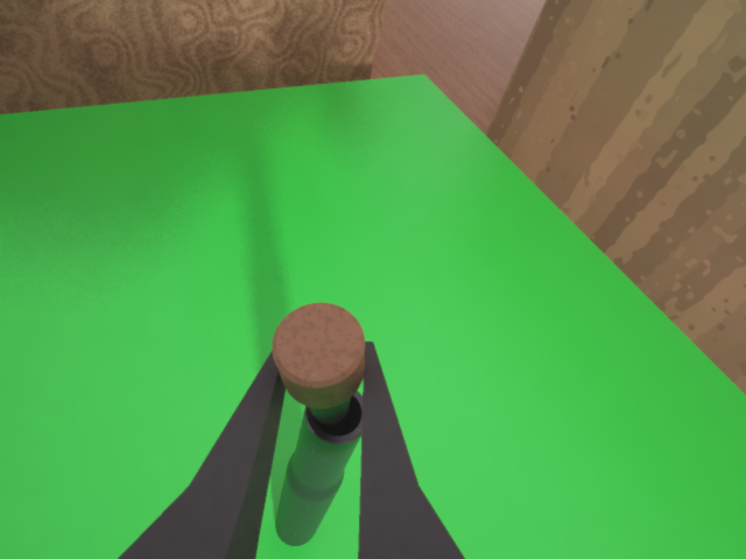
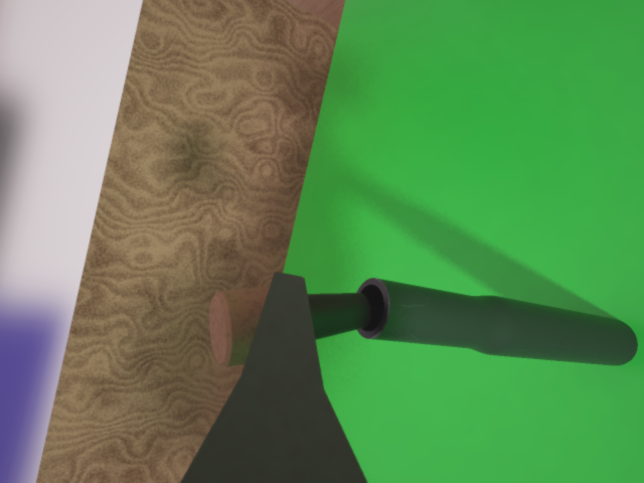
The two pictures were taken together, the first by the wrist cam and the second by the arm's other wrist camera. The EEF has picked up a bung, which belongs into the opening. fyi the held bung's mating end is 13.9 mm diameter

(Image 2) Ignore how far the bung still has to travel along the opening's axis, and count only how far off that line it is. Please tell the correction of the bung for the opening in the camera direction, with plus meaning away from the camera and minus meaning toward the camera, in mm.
-2.4 mm

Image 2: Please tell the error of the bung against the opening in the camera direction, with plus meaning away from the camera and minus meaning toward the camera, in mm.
+2.4 mm

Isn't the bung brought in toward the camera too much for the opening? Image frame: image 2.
No

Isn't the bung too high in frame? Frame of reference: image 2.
No

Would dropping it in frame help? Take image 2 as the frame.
No

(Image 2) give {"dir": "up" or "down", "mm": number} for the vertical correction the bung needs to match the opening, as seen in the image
{"dir": "up", "mm": 1.1}

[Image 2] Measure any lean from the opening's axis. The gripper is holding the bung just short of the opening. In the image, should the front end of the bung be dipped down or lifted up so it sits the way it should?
down

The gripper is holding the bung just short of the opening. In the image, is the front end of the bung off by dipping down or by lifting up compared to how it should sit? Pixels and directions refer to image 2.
up

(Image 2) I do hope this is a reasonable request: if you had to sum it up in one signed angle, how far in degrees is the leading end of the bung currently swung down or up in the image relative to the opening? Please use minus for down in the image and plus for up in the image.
+13°
